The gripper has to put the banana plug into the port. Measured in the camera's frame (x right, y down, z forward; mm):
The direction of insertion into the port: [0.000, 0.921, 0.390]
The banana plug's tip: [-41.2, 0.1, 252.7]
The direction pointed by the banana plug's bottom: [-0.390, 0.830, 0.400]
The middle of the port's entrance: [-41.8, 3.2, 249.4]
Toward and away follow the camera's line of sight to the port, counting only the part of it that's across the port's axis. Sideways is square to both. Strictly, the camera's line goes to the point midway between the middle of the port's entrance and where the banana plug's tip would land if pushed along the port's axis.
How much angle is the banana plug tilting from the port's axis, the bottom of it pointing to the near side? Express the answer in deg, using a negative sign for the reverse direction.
-7
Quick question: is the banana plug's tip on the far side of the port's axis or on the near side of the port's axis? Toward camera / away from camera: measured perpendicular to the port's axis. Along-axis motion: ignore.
Far side
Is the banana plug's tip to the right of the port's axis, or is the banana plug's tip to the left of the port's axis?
Right
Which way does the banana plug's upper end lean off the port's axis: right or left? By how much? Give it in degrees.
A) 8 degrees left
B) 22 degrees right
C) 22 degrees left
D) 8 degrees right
B
